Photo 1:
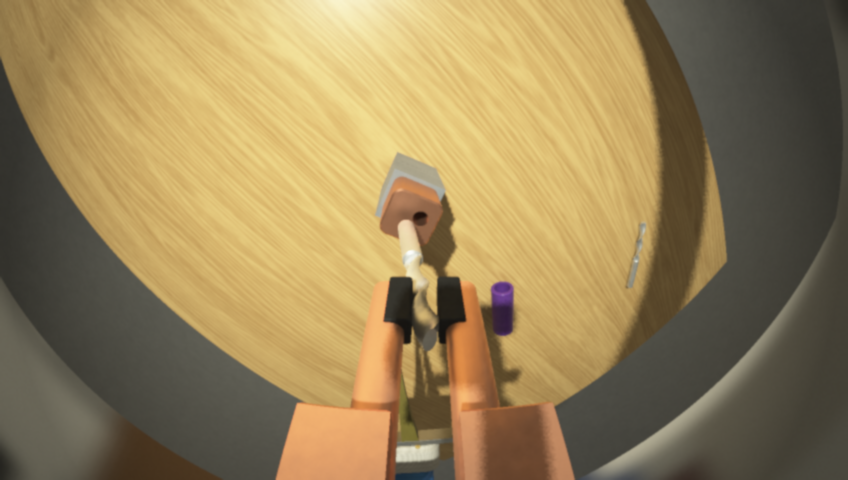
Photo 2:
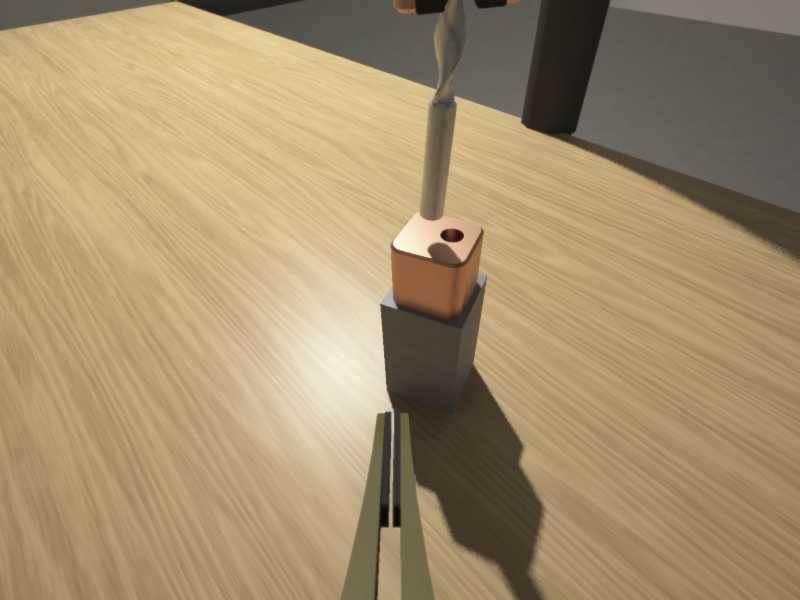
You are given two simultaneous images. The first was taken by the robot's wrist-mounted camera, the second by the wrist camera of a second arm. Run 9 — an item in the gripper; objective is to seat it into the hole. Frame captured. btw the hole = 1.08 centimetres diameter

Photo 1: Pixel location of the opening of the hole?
(420, 218)
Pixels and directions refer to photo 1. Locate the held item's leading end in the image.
(405, 226)
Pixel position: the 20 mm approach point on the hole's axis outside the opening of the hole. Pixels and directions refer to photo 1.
(422, 231)
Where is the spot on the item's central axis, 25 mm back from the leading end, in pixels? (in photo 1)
(409, 242)
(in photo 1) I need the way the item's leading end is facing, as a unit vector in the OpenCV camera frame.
[-0.13, -0.39, 0.91]
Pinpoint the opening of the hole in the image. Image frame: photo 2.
(452, 235)
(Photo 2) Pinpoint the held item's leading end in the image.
(431, 215)
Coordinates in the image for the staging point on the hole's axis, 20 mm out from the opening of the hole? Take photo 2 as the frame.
(455, 196)
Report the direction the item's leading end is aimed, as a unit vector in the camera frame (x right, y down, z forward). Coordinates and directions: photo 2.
[-0.04, 0.75, 0.66]
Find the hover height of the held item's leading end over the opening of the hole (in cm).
1.1
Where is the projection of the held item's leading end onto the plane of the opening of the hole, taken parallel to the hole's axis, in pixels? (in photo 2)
(430, 236)
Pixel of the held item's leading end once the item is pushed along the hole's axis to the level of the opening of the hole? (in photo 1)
(405, 220)
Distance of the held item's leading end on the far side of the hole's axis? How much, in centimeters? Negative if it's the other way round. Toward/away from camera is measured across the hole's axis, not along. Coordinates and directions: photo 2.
-0.2
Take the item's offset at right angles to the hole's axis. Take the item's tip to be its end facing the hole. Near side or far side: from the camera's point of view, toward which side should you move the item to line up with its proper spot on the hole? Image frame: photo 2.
Far side
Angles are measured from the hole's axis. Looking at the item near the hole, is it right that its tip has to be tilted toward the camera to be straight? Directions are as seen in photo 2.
No
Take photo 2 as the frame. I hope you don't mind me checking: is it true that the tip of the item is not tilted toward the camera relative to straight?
No
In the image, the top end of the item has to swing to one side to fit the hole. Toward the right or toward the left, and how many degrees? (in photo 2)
Toward the left, 3°
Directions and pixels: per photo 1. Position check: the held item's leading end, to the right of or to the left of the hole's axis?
Left
